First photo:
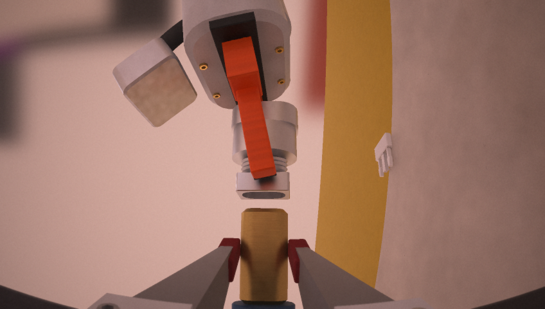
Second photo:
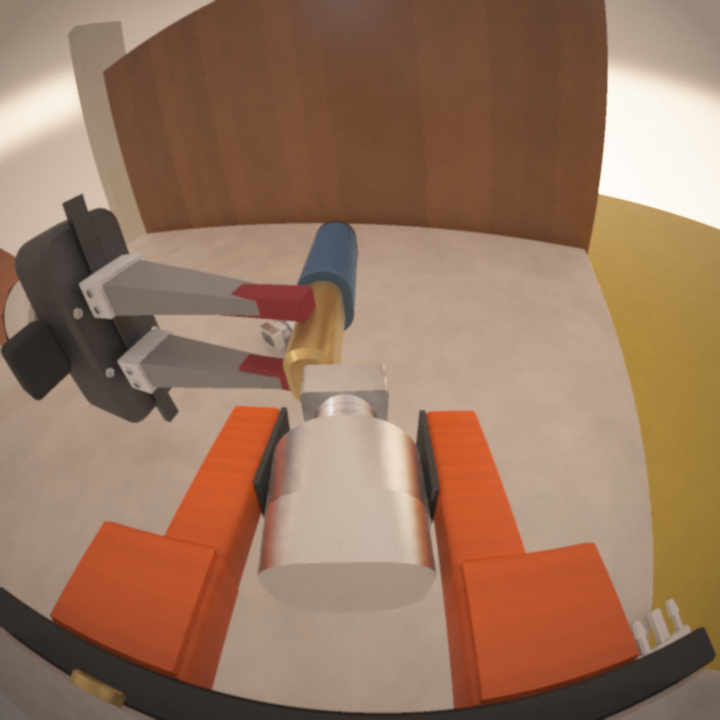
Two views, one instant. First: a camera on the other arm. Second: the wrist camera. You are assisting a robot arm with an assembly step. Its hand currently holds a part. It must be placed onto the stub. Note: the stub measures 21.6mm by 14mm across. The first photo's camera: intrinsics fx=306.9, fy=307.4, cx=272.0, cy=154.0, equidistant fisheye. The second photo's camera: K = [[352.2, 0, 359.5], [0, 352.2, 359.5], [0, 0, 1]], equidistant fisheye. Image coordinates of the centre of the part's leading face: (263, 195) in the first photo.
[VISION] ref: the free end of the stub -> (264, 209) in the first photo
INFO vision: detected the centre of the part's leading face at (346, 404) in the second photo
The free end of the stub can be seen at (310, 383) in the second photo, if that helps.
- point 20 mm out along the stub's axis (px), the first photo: (265, 168)
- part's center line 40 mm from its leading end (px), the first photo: (265, 124)
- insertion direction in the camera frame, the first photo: [-0.01, 0.94, -0.33]
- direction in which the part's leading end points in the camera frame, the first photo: [-0.01, 0.93, -0.38]
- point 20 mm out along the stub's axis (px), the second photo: (300, 441)
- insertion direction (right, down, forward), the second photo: [0.01, -0.62, 0.78]
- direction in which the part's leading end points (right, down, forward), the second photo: [-0.03, -0.62, 0.78]
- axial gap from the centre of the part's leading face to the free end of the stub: 9.0 mm
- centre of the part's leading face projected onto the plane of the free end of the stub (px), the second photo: (347, 379)
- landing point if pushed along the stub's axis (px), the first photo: (263, 213)

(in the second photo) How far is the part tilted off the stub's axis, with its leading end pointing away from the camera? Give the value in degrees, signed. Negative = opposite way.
1

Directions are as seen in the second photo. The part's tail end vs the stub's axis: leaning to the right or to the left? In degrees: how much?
right, 3°

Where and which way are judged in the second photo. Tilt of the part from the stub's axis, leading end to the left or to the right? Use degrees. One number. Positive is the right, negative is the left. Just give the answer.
-3

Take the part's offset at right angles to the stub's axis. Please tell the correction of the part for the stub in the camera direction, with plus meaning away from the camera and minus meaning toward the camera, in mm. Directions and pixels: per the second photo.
+3.1 mm

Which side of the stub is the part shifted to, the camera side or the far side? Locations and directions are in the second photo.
The camera side, 3.1 mm.

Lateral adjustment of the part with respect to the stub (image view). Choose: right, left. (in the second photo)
Left

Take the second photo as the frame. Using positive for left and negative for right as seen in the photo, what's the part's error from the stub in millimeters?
-9.9 mm

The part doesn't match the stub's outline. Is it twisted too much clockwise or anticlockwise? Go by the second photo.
clockwise

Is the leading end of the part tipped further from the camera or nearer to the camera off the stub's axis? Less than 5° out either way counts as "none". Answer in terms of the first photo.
none

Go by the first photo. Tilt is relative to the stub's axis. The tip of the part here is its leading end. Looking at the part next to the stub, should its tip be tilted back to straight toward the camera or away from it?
Its tip should be tilted back away from the camera.
